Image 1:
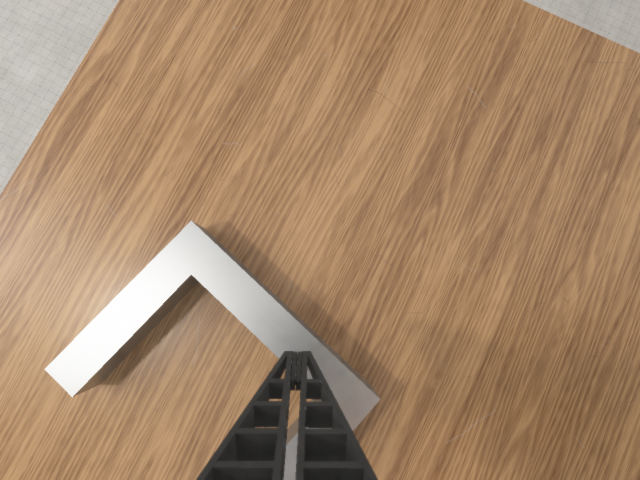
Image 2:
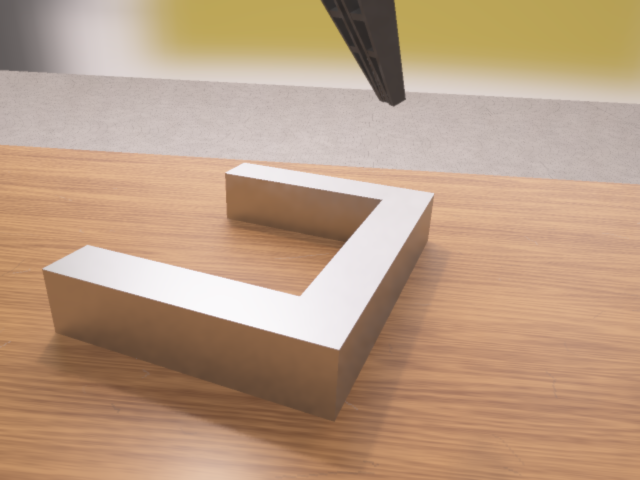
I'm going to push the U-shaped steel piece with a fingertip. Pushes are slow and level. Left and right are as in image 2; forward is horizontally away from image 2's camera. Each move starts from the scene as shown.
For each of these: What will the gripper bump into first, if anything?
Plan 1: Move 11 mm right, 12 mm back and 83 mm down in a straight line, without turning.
The U-shaped steel piece
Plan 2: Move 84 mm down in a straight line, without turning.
The U-shaped steel piece
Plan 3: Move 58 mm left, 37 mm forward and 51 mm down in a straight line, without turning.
Nothing
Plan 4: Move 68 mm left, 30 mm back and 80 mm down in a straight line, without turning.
The U-shaped steel piece
